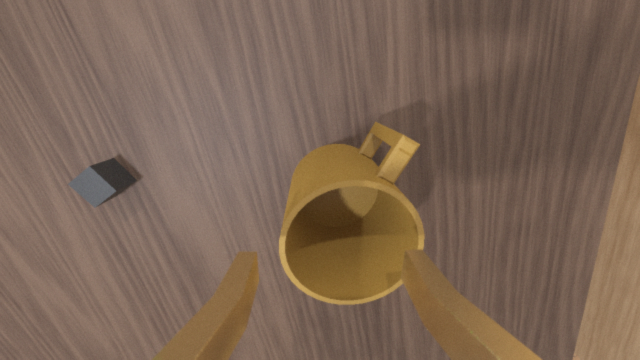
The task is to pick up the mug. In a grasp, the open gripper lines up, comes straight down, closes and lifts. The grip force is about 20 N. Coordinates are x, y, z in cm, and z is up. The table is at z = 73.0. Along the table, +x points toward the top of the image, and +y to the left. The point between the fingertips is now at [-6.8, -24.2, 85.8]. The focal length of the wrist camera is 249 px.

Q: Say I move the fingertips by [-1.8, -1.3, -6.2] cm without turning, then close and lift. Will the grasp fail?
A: Yes.

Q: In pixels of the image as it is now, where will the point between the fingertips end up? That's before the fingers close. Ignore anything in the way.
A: [341, 228]

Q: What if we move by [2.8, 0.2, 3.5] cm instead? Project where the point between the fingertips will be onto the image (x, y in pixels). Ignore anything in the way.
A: [334, 266]

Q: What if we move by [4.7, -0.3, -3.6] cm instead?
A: [332, 148]

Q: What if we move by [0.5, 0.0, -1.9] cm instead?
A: [328, 233]
